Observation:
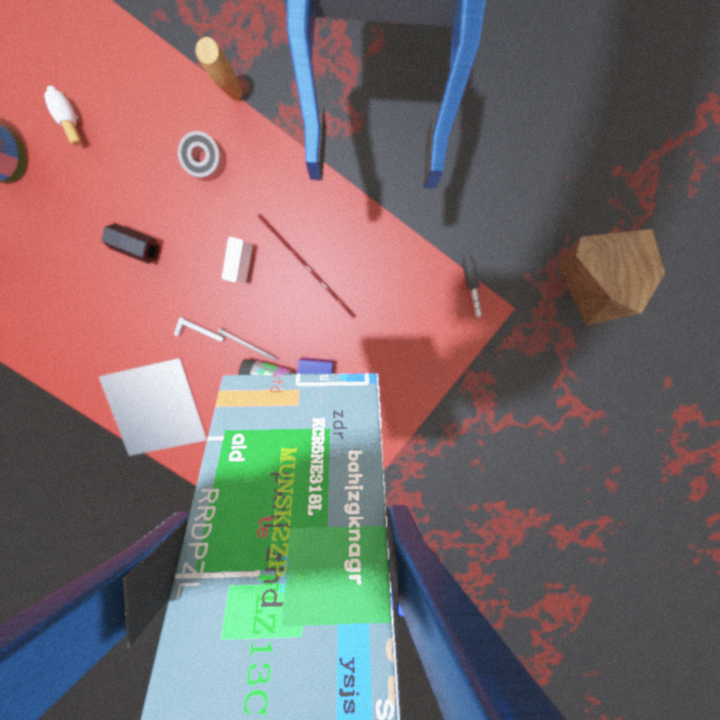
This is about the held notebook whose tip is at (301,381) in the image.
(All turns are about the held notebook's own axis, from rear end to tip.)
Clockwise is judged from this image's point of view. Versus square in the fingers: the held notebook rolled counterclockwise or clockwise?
Clockwise
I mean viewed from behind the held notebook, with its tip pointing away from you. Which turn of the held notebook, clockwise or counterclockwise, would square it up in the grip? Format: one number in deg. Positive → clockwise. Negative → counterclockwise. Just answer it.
-3
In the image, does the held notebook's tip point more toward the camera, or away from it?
Away
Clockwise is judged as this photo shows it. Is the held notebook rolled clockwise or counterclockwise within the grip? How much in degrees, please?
3 degrees clockwise
